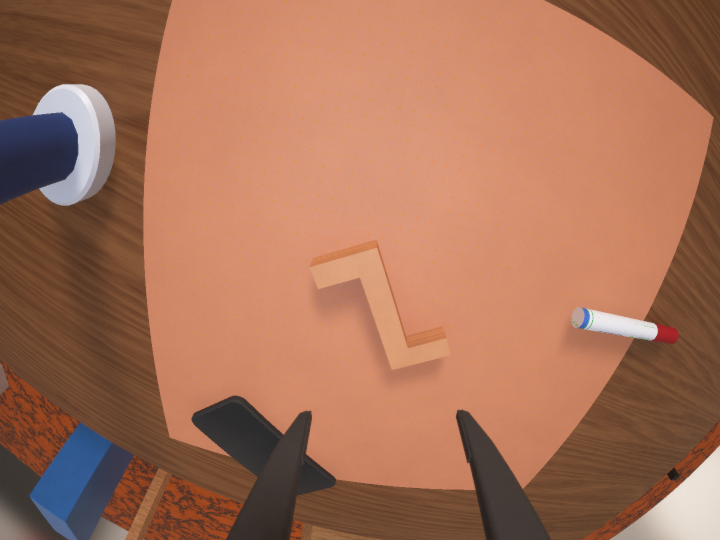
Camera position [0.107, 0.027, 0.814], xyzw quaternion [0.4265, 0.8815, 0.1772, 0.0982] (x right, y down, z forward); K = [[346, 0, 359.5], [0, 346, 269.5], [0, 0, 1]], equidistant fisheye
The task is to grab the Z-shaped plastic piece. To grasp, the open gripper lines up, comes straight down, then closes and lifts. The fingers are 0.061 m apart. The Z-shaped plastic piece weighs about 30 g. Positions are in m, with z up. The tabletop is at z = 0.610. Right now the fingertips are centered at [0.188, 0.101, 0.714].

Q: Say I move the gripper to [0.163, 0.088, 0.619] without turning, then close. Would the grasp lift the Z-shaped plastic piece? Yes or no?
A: No

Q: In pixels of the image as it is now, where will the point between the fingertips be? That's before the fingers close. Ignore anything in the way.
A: [388, 265]
